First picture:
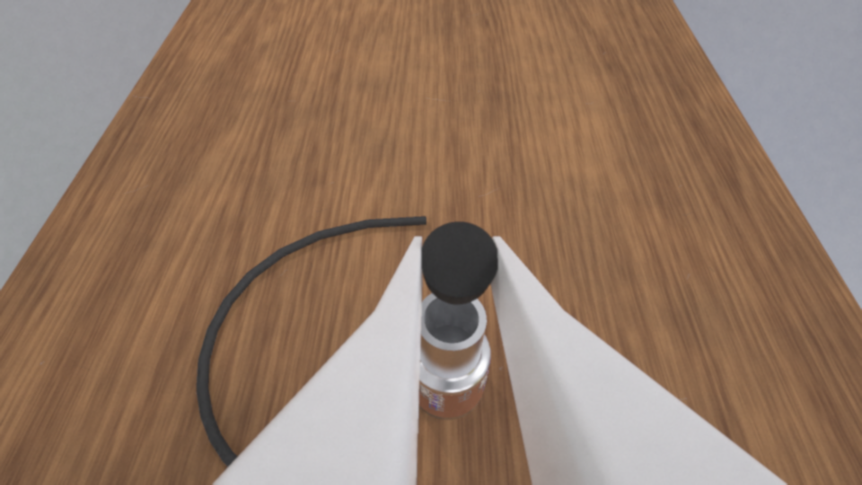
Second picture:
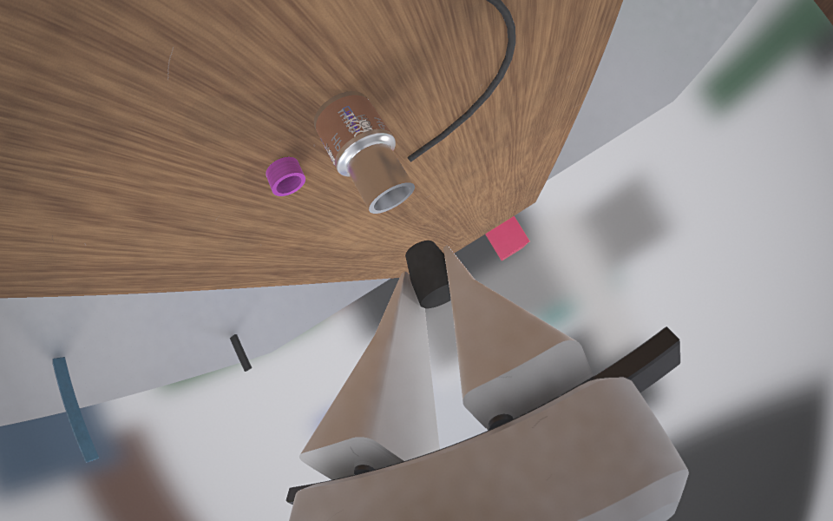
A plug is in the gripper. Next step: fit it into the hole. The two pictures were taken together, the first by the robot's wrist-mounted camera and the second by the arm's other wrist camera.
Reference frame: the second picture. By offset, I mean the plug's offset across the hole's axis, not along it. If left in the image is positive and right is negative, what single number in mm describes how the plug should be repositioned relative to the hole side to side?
-1.1 mm
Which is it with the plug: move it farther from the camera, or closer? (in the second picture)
Move it farther from the camera, 4.1 mm.
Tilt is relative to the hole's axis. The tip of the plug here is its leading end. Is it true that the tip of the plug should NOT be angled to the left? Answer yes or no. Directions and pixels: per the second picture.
no
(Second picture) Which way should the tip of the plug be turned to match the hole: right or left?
Left
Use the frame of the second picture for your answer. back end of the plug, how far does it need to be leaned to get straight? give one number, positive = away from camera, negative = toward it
+19°
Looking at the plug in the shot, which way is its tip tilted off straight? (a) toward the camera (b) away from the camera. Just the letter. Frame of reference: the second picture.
b
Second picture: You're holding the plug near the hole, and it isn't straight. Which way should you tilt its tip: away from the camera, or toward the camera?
toward
